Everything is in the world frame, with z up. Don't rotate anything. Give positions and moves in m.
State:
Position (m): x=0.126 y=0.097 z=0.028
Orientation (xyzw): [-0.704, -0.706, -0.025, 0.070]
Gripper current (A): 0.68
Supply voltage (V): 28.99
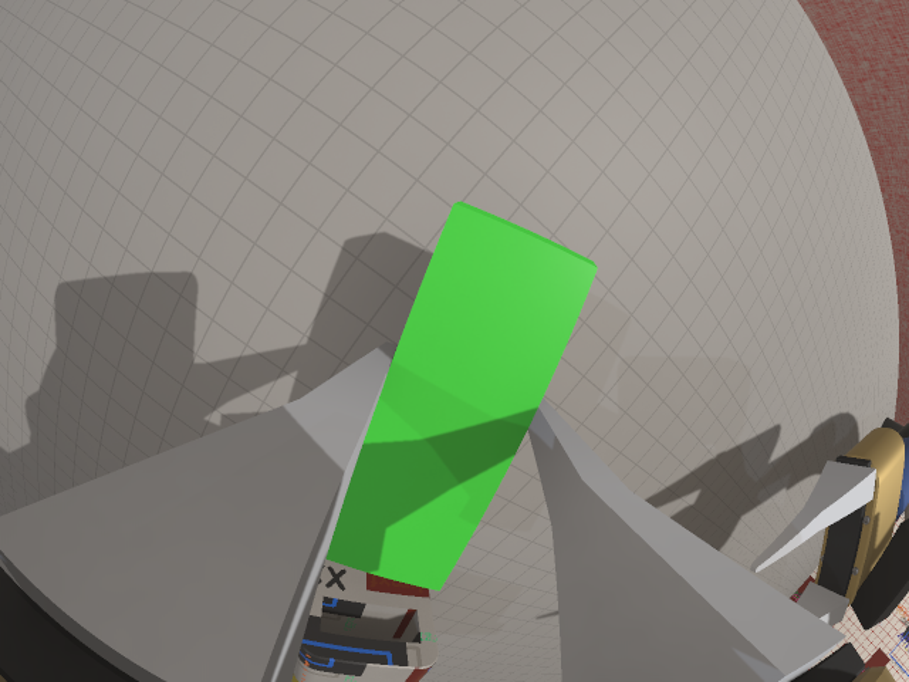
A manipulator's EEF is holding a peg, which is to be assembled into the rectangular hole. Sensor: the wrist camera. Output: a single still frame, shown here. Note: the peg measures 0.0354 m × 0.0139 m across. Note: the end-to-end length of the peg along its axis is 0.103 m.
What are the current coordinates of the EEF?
x=0.126 y=0.097 z=0.028
